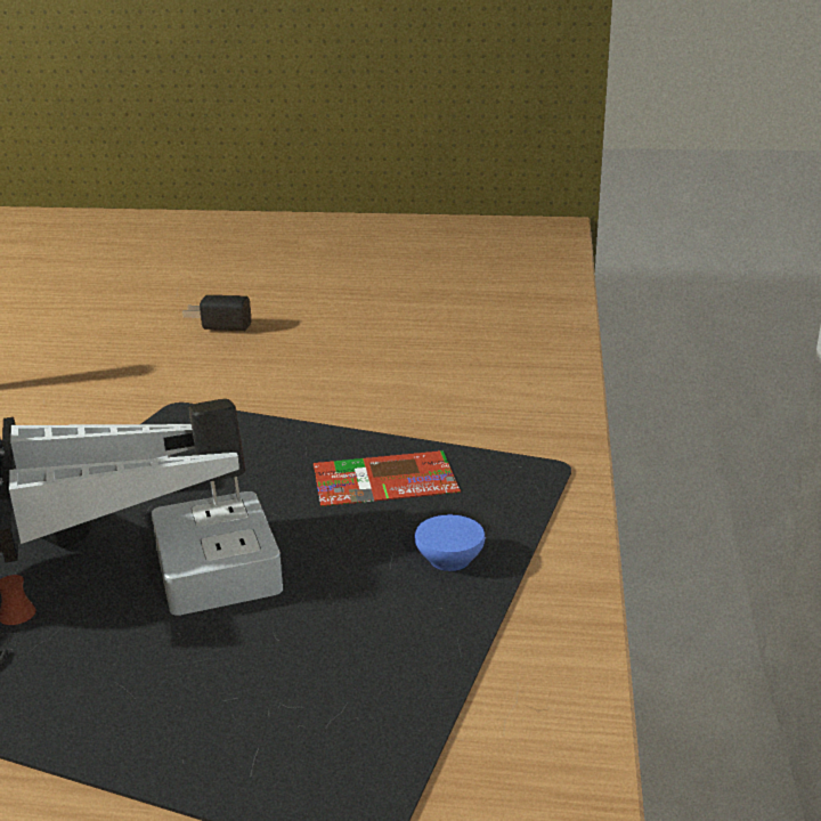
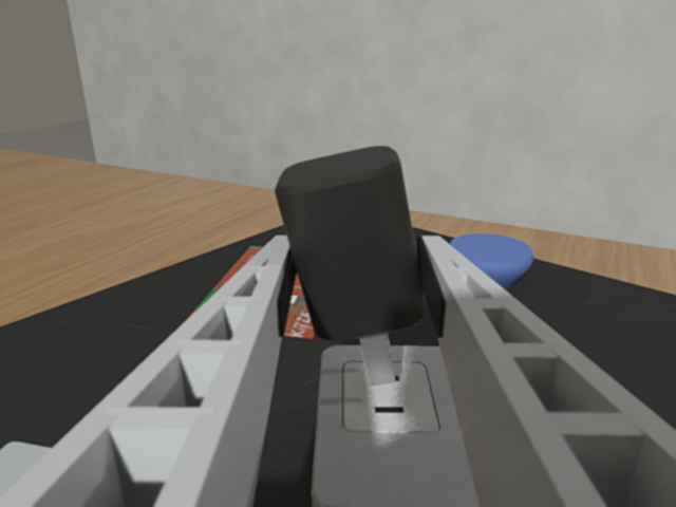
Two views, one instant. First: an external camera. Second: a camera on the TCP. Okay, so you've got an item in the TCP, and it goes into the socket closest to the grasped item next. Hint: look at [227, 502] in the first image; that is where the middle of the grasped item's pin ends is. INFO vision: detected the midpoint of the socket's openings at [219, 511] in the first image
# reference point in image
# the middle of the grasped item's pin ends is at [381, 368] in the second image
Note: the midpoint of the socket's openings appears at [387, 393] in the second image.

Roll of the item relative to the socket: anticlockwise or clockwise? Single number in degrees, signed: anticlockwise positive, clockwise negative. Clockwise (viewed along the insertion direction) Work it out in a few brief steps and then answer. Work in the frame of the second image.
Across its tip, its midline runs from [370, 370] to [393, 366]
Matched to the socket, that would run from [370, 370] to [393, 366]
So it's rolled about 0°
So: 0
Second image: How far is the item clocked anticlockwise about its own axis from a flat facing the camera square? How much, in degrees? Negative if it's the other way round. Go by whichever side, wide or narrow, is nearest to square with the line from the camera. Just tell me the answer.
-4
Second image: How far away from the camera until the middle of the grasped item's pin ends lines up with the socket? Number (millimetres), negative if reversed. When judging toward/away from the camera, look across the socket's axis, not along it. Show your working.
The second image: tip at [381, 368], socket at [387, 393]
The first image: tip at [227, 502], socket at [219, 511]
Let g be the gap along the axis, d the offset away from the second image's camera, and s the offset to the right in the second image
s ≈ -1.7 mm
In the second image it looks 6.4 mm out along the axis: 0.79 g + 0.61 d = 6.4
In the first image it looks 4.8 mm across the axis (right is positive): 1.0 d + 0.01 s = 4.8
Solving: g = 4.4 mm, d = 4.8 mm
So: -4.8
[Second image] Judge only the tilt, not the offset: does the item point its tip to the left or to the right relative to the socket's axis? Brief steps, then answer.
Tip at [381, 368]
50 mm back along its center line: [341, 190]
If it were straight, that would be at [388, 183]
The difference has a component of 46.8 px to the left
At about 4.42 px/mm, that's 46.8 / 4.42 = 10.6 mm
Its upper end leans asin(10.6 / 50) = 12° that way, so its tip points to the right
So: Right
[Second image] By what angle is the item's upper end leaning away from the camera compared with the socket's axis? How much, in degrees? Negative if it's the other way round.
-2
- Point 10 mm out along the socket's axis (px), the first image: [217, 496]
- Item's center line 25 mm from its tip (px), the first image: [220, 459]
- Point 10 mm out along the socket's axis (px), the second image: [388, 361]
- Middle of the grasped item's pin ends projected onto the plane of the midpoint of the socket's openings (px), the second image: [381, 381]
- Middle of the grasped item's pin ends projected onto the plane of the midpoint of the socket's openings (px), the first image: [228, 509]
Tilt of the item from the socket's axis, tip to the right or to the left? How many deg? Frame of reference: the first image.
Right, 3°
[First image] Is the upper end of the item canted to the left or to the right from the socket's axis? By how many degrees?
Left, 3°
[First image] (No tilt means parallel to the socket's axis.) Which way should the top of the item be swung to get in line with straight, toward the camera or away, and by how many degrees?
Toward the camera, 12°
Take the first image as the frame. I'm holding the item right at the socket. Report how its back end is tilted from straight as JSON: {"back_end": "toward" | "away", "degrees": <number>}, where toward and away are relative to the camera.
{"back_end": "away", "degrees": 12}
